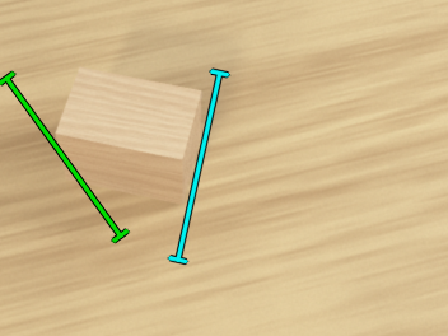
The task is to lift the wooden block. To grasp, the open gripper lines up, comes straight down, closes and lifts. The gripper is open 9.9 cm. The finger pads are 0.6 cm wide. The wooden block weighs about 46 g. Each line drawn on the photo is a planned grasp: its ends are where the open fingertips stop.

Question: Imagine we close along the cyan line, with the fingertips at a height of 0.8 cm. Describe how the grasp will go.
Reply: A finger catches its edge, and pushes it aside.
